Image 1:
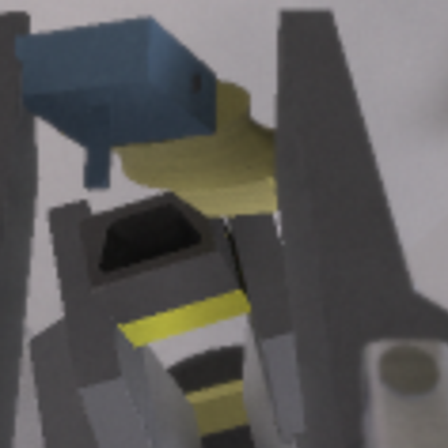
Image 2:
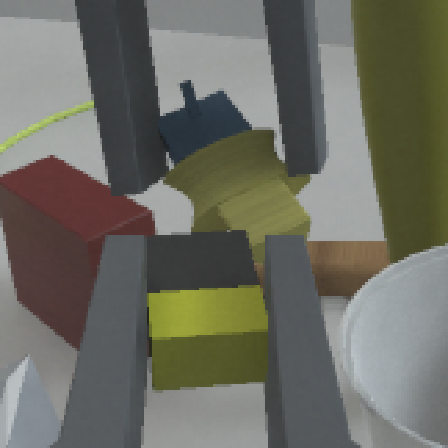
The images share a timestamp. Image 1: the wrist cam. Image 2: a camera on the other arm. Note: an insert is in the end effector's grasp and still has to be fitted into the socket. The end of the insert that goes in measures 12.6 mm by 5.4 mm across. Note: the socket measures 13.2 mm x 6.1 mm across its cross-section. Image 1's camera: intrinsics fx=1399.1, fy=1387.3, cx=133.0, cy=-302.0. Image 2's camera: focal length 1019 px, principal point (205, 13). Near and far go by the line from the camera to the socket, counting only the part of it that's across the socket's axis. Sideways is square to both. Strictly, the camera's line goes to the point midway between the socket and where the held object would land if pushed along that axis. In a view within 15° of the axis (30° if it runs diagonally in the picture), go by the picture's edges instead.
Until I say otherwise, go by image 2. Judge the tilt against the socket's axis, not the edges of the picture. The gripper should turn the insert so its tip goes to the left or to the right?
So the tip goes to the left.
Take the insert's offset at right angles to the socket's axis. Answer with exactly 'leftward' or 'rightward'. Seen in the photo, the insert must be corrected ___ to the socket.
leftward
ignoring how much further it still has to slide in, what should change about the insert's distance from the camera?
make it closer
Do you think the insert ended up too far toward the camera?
No
